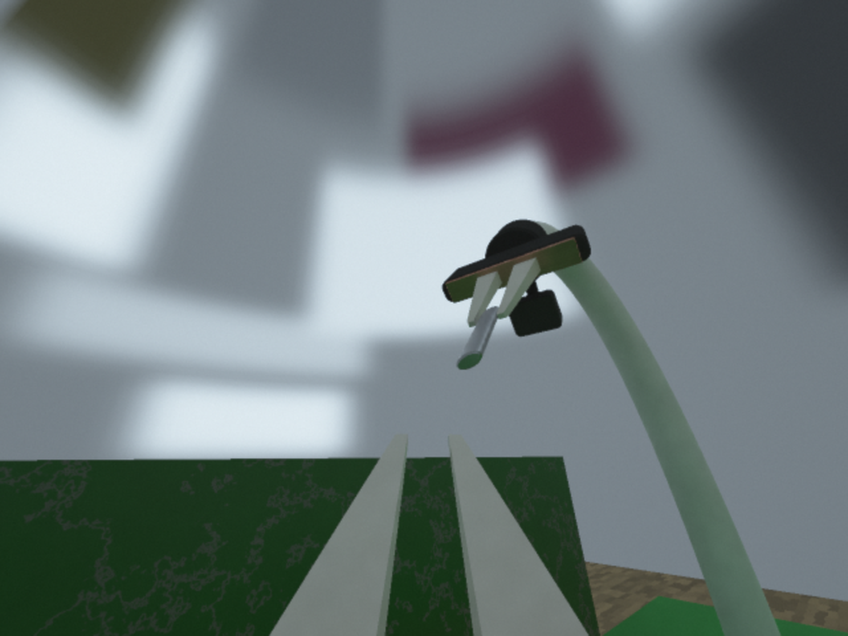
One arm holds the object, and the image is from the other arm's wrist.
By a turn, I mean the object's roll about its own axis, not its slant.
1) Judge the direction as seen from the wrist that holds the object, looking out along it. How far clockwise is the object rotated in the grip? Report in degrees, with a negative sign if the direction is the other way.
19.2

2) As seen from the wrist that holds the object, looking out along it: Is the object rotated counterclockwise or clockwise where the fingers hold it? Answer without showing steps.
clockwise

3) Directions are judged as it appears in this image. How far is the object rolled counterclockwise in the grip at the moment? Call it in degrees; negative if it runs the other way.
19.2
